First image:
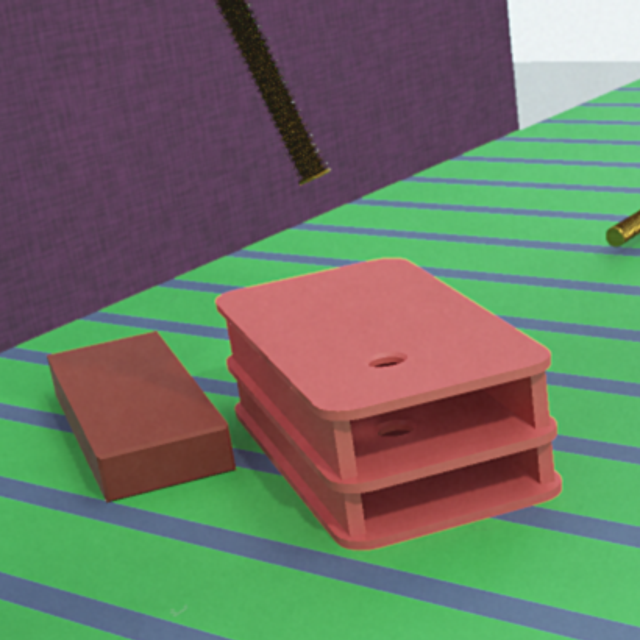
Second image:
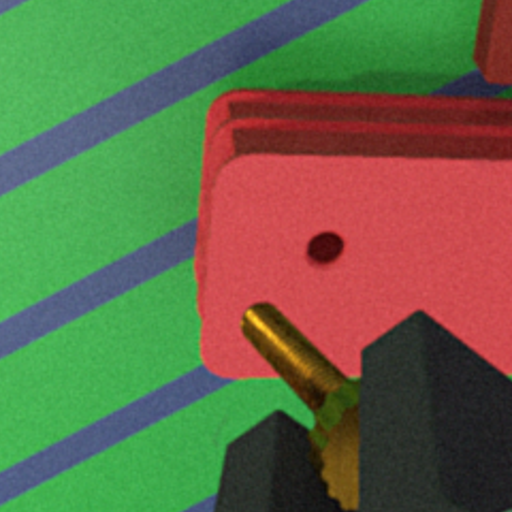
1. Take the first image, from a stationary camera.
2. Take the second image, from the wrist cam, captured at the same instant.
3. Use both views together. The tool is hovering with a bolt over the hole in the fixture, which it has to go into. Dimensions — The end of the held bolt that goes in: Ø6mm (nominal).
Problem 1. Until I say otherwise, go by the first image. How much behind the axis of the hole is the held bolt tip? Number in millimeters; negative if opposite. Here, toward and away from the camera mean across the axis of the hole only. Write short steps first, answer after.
The first image: tip at (315, 178), hole at (385, 359)
The second image: tip at (259, 321), hole at (326, 250)
Let g be the gap along the axis, d the offset away from the first image's camera, and s the offset to the right in the first image
s ≈ -7.8 mm
In the first image it looks 30.7 mm out along the axis: 0.94 g + 0.33 d = 30.7
In the second image it looks -11.4 mm across the axis (right is positive): 0.82 d - 0.58 s = -11.4
Solving: g = 39.5 mm, d = -19.4 mm
So: -19.4
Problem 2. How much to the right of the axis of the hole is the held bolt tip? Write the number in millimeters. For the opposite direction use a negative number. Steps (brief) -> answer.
Tip at (315, 178), hole at (385, 359)
Gap along the axis ≈ 39.5 mm
Pushed straight in, it lands at (348, 402)
Its miss has a component of 43.3 px to the left
Scale that way ≈ 5.56 px/mm
Offset = 43.3 / 5.56 = 7.8 mm
So: -7.8
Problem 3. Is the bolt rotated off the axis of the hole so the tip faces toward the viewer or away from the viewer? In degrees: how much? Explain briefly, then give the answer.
If it were straight, the bolt would be seen about 78° from end-on
It's seen about 87° from end-on
Its back end leans 87 - 78 = 9° away from the viewer, so its tip points toward the viewer
So: toward, 9 deg
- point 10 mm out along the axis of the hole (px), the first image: (378, 308)
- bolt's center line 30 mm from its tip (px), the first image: (232, 3)
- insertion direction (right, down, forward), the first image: [0.11, 0.91, 0.40]
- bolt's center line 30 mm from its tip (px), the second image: (345, 411)
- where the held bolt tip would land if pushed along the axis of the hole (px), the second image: (238, 182)
